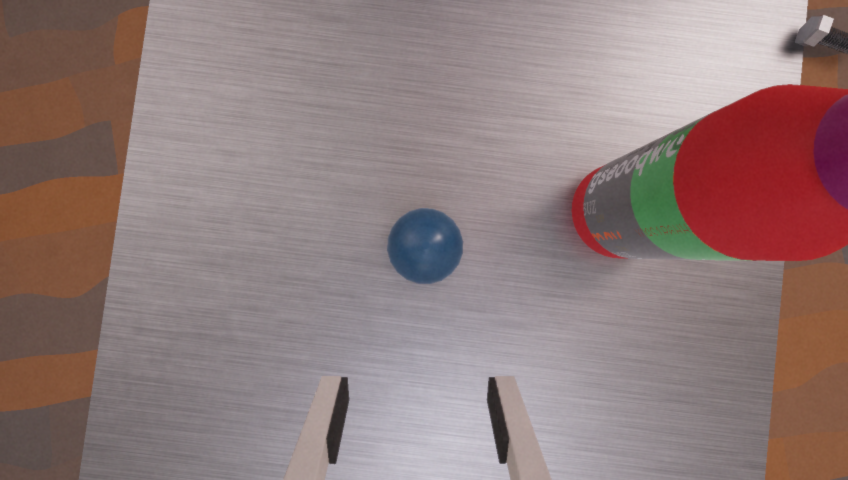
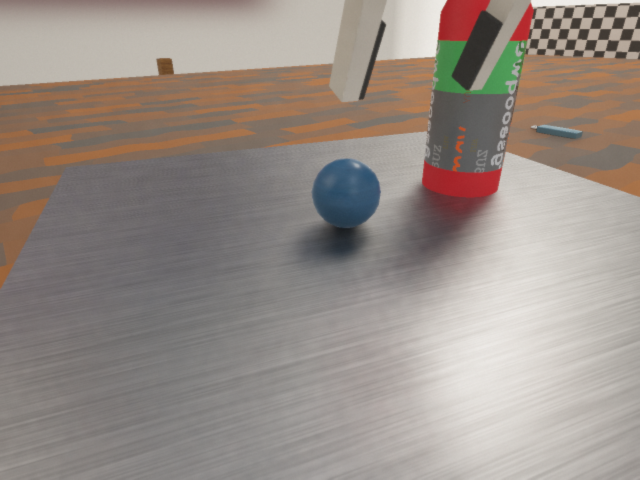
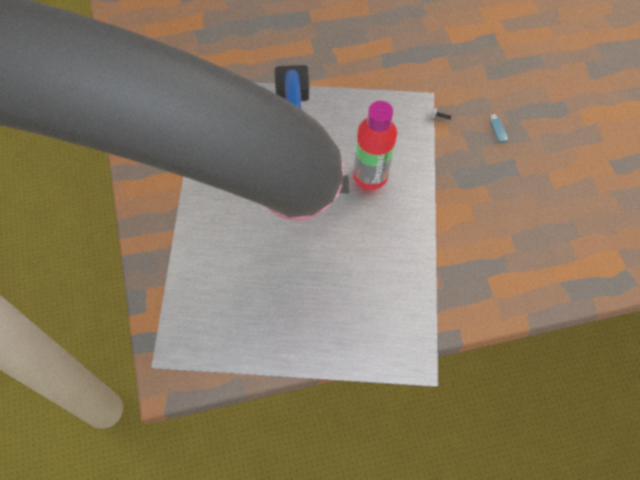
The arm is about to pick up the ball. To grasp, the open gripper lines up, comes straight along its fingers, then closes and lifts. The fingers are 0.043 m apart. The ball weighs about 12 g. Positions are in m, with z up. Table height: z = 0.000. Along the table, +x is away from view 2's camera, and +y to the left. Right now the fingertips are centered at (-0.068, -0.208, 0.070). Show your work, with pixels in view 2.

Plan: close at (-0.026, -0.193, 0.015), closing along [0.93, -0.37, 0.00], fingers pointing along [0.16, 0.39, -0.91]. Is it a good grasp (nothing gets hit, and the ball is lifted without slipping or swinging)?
Open fingertips: (338, 210) and (365, 181)
Their height above the table: 0.015 m
Way in: clear.
The fingers overlap it by 0.017 m from their tips.
Width at the pads: 0.033 m
Once gripped, the pads press on it about 5° from head-on.
Weight: about 12 g
Center of mass: (346, 193)
The pads can hold that.
Answer: Yes.
